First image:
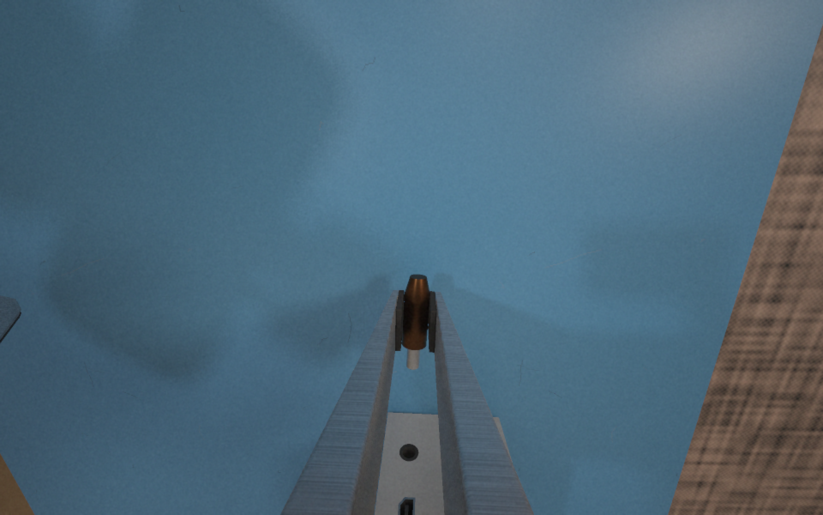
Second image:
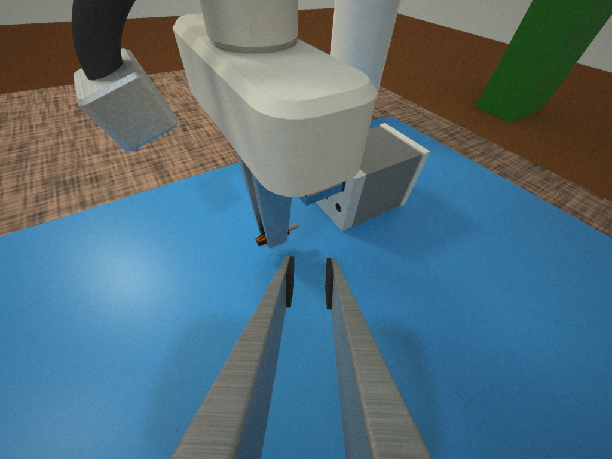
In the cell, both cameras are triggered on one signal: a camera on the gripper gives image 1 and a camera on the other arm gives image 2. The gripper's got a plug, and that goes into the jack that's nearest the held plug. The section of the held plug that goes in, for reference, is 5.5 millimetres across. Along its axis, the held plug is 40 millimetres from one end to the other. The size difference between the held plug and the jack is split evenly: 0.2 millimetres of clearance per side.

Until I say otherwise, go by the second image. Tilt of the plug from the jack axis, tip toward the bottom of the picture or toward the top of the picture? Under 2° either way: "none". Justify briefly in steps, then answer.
Tip at (297, 224)
30 mm back along its center line: (267, 237)
If it were straight, that would be at (267, 236)
The difference has a component of 0.6 px toward the bottom of the picture
At about 1.15 px/mm, that's 0.6 / 1.15 = 0.5 mm
Its tail end leans asin(0.5 / 30) = 1° that way, so its tip points toward the top of the picture
=> none

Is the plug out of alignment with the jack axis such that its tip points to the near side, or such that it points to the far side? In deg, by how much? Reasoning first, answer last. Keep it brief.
If it were straight, the plug would be seen about 69° from end-on
It's seen about 73° from end-on
Its tail end leans 73 - 69 = 4° to the far side, so its tip points to the near side
=> near side, 4°

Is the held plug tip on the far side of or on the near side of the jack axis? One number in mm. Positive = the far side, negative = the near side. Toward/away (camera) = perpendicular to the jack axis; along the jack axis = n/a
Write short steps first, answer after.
The second image: tip at (297, 224), jack at (338, 207)
The first image: tip at (412, 367), jack at (408, 452)
Let g be the gap along the axis, d the offset away from the second image's camera, and s the offset downward in the second image
s ≈ 0.6 mm
In the second image it looks 39.5 mm out along the axis: 0.86 g + 0.51 d = 39.5
In the first image it looks 0.4 mm across the axis (right is positive): 0.62 d - 0.79 s = 0.4
Solving: g = 45.1 mm, d = 1.4 mm
=> 1.4

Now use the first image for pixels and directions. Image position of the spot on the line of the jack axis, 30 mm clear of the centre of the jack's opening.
(410, 399)

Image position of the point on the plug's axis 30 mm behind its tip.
(416, 300)

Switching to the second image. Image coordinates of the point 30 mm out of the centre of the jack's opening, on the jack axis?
(312, 218)

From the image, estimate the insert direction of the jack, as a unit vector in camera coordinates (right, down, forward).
[0.85, -0.36, 0.38]

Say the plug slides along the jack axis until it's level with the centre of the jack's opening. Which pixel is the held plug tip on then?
(337, 208)

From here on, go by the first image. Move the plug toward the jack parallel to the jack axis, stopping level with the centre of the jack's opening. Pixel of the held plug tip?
(409, 449)
